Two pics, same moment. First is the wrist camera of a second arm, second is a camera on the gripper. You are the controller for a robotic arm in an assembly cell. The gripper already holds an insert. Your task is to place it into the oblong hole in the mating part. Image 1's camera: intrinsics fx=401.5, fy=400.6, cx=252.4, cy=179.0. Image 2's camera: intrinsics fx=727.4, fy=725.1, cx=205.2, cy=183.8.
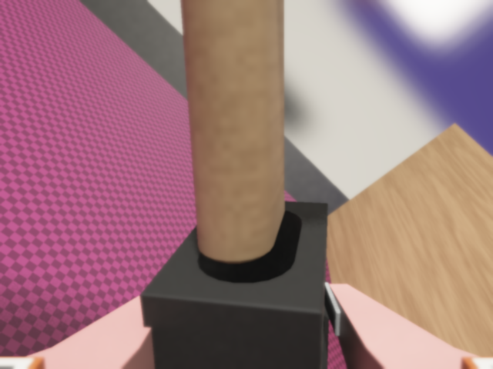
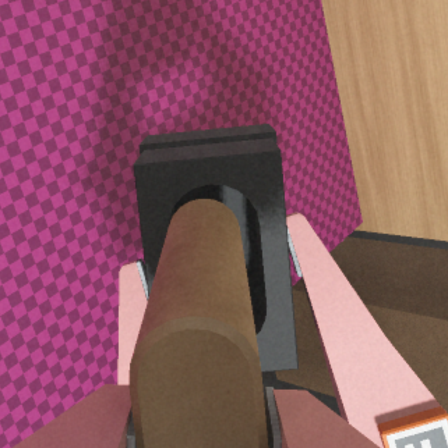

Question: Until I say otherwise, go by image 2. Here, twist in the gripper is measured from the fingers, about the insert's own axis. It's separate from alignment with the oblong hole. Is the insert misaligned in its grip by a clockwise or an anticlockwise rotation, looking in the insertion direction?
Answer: Anticlockwise
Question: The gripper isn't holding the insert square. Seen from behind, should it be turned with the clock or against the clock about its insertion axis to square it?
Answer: It should be turned with the clock.
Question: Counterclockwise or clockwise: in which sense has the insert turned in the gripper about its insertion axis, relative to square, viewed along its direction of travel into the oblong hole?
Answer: Counterclockwise
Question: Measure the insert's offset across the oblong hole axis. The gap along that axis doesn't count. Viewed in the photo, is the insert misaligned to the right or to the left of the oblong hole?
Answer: Left
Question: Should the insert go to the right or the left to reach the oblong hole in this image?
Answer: The right
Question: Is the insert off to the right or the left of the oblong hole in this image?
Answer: The left
